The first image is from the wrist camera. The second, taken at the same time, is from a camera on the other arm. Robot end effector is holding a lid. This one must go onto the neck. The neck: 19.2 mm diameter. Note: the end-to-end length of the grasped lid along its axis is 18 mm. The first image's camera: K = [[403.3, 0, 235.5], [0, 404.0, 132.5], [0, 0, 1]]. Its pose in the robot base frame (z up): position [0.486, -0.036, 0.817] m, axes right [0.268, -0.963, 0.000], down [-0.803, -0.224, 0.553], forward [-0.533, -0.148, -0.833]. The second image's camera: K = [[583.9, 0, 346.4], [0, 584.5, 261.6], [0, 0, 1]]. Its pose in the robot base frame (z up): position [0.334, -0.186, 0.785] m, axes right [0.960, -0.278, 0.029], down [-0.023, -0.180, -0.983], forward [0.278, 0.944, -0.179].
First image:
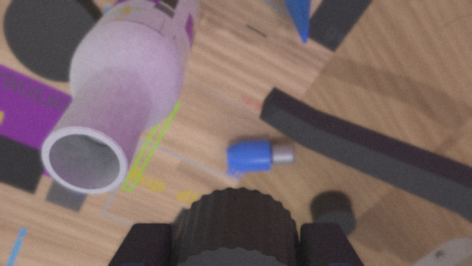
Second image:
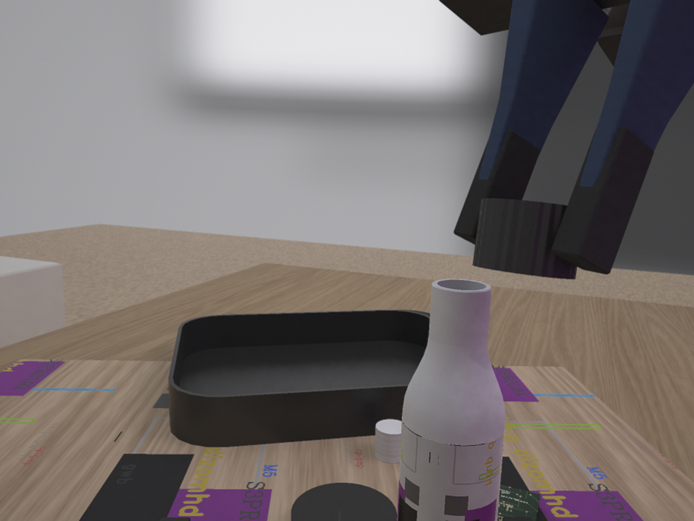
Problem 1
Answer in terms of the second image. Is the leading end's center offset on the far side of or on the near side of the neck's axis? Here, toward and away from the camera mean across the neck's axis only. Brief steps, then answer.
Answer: The second image: leading end at (522, 271), neck at (461, 284)
The first image: leading end at (238, 237), neck at (84, 163)
Let g be the gap along the axis, d the offset away from the second image's camera, and s the offset to the right in the second image
s ≈ 16.9 mm
In the second image it looks 4.5 mm out along the axis: 0.98 g + 0.21 d - 0.01 s = 4.5
In the first image it looks 35.4 mm across the axis (right is positive): -0.97 d + 0.25 s = 35.4
Solving: g = 11.7 mm, d = -32.1 mm
Answer: near side
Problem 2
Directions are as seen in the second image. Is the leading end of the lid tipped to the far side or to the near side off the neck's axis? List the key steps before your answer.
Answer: Leading end at (522, 271)
10 mm back along its center line: (528, 233)
If it were straight, that would be at (525, 233)
The difference has a component of 0.6 px to the far side
At about 0.5 px/mm, that's 0.6 / 0.5 = 1.2 mm
Its tail end leans asin(1.2 / 10) = 7° that way, so its leading end points to the near side
Answer: near side
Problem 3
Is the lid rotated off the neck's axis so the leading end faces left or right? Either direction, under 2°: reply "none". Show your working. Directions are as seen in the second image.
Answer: Leading end at (522, 271)
10 mm back along its center line: (528, 233)
If it were straight, that would be at (525, 233)
The difference has a component of 2.4 px right
At about 4.01 px/mm, that's 2.4 / 4.01 = 0.6 mm
Its tail end leans asin(0.6 / 10) = 3° that way, so its leading end points left
Answer: left
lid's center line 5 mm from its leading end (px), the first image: (237, 253)
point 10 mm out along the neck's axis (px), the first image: (69, 193)
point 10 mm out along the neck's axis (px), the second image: (463, 254)
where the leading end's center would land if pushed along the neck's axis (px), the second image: (519, 314)
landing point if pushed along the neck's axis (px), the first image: (237, 200)
